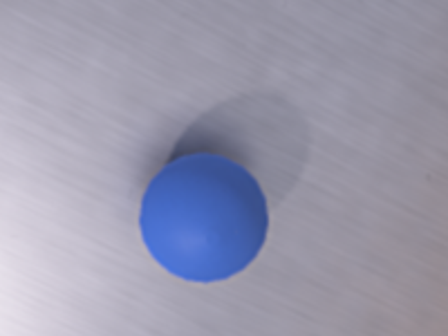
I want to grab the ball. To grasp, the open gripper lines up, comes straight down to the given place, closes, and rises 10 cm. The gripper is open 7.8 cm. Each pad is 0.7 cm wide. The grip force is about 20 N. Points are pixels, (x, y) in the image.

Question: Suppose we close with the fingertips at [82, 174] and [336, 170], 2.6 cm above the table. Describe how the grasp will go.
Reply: It slips out as the fingers close.
